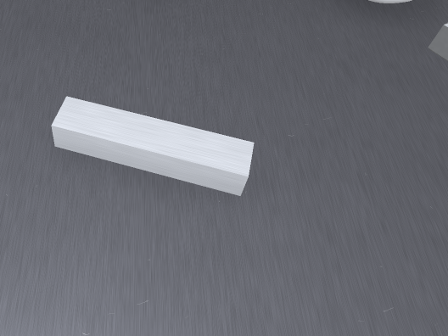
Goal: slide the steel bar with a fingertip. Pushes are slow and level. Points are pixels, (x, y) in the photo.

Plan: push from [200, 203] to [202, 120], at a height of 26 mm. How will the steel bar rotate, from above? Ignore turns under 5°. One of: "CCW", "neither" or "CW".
CCW
